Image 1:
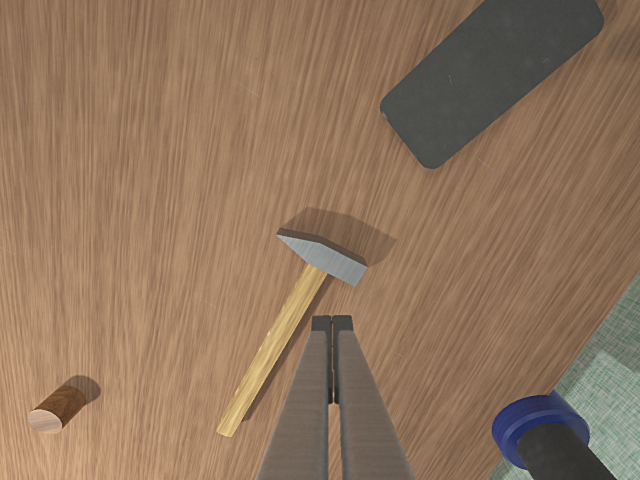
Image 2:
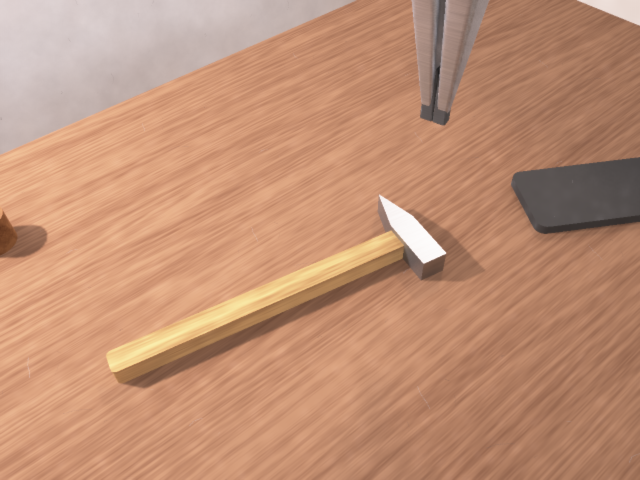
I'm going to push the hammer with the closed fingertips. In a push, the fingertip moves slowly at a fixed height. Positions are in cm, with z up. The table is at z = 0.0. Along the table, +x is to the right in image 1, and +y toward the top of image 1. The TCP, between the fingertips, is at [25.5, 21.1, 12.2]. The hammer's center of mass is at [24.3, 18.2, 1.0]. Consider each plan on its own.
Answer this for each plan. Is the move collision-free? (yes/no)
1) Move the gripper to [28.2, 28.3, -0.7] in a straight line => no
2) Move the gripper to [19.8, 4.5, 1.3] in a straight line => yes
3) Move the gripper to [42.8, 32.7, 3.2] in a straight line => yes
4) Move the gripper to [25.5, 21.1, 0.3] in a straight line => no
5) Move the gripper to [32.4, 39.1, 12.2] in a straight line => yes
